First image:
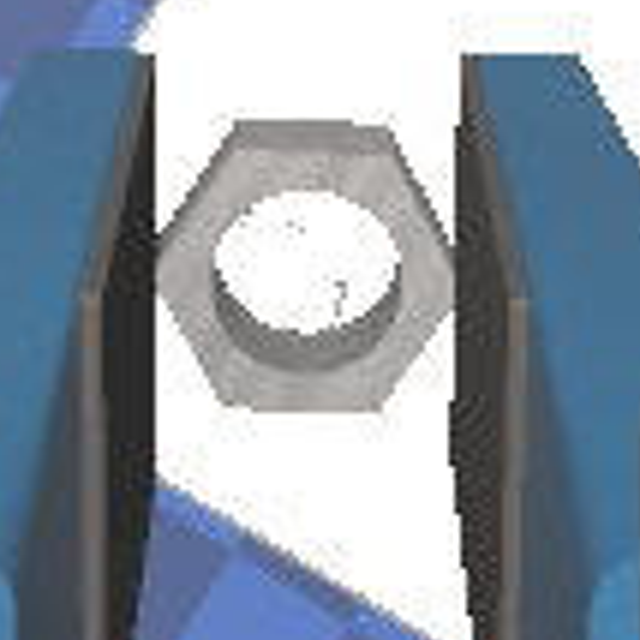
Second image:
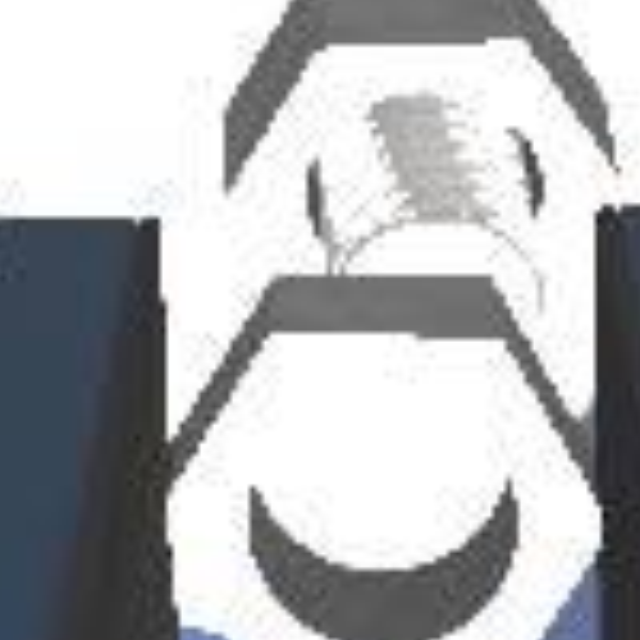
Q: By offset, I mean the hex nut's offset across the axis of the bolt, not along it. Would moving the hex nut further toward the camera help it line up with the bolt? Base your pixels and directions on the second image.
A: Yes

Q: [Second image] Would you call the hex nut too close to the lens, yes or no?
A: No

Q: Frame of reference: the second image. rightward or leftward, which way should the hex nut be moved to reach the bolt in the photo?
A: rightward

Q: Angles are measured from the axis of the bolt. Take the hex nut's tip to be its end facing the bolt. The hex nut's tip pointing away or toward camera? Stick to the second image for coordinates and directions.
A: away

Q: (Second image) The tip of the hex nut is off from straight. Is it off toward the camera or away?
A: away

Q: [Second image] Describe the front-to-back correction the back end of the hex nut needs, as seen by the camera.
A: Leaning away from the camera
